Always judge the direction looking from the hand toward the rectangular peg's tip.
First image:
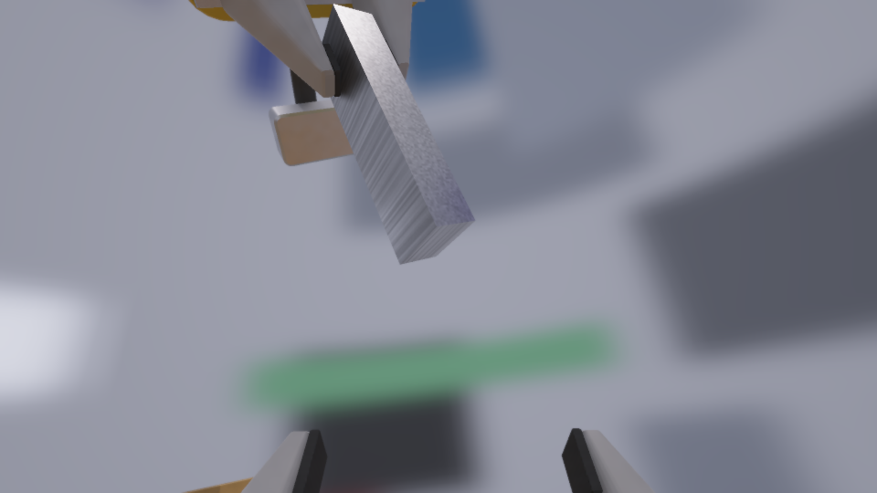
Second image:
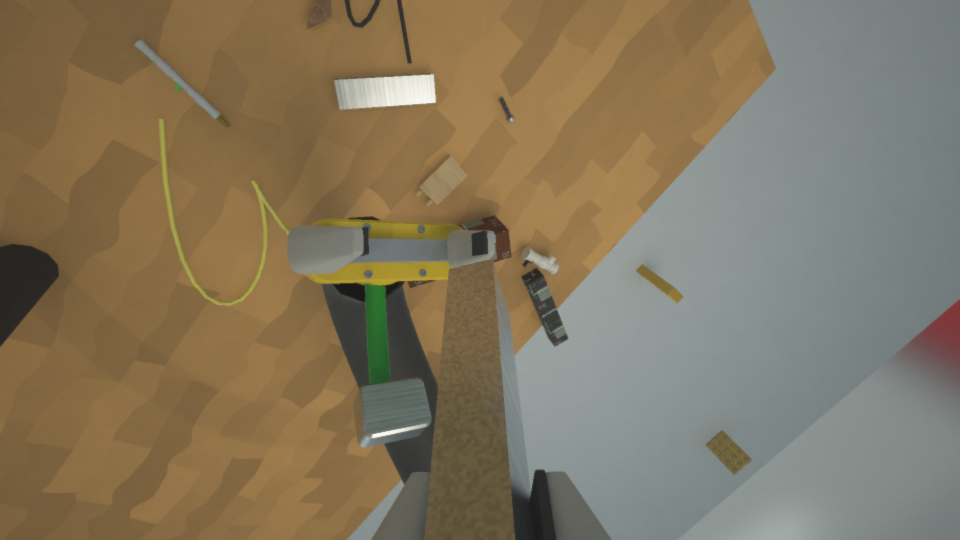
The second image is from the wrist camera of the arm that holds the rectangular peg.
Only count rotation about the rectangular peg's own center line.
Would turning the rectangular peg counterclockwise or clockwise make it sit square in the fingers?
Clockwise
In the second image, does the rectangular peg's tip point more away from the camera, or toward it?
Away
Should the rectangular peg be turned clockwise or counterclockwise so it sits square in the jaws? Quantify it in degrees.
Clockwise, 16.4 degrees
